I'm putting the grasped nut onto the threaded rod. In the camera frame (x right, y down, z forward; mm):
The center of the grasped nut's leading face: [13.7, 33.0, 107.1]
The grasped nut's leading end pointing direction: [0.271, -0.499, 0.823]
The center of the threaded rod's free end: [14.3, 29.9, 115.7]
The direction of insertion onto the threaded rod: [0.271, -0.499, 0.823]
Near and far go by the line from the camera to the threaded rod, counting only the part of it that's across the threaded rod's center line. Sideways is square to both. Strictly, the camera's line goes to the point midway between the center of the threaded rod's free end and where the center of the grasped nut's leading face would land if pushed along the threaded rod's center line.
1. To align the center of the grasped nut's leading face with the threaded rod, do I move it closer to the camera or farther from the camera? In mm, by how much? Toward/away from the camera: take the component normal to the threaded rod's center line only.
farther, 2.0 mm
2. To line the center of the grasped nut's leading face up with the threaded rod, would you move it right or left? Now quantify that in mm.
left, 1.7 mm
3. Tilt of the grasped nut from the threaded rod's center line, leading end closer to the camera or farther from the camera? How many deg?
0°
